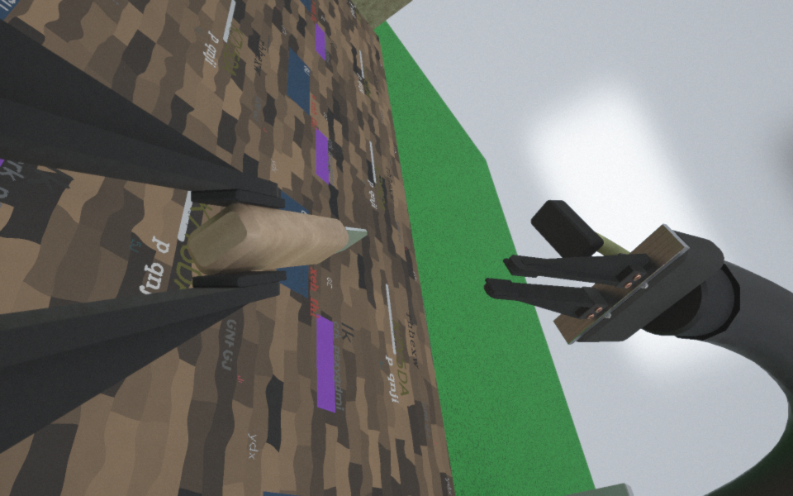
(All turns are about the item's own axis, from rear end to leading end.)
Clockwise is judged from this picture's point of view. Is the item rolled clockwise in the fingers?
No

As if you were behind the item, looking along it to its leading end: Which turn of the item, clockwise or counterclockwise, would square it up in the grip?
Clockwise

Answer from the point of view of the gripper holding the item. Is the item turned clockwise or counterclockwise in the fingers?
Counterclockwise

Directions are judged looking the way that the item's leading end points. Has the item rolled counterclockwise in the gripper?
Yes
